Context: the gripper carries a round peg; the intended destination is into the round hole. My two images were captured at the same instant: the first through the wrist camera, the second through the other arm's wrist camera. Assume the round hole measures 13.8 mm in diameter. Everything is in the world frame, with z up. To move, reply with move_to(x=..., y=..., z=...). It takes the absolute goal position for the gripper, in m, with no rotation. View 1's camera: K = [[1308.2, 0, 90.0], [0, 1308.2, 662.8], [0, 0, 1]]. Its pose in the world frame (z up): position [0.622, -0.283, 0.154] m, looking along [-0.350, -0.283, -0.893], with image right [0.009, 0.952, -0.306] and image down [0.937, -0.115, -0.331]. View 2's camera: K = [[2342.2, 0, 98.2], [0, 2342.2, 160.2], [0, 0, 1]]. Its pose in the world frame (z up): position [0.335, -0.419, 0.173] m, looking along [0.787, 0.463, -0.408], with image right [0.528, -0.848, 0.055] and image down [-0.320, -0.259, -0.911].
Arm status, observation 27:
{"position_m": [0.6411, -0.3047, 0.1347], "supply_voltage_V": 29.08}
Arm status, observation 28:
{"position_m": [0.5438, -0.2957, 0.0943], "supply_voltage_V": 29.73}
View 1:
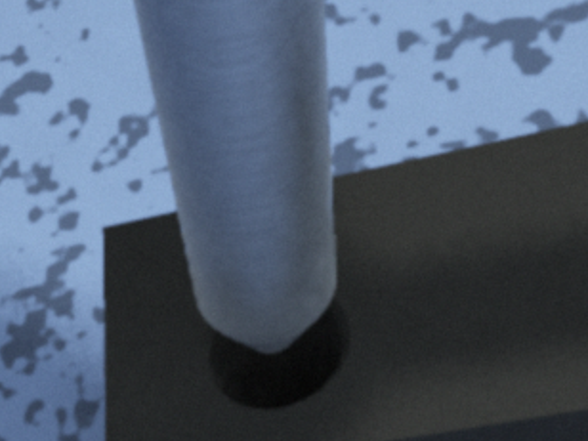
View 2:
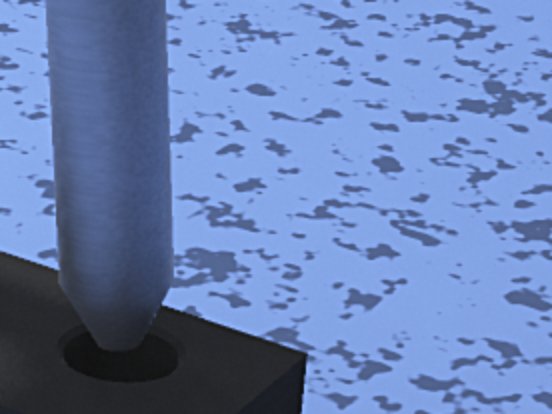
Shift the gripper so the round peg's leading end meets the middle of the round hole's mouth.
move_to(x=0.5446, y=-0.2957, z=0.0928)
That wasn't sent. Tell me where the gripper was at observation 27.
[0.6411, -0.3047, 0.1347]
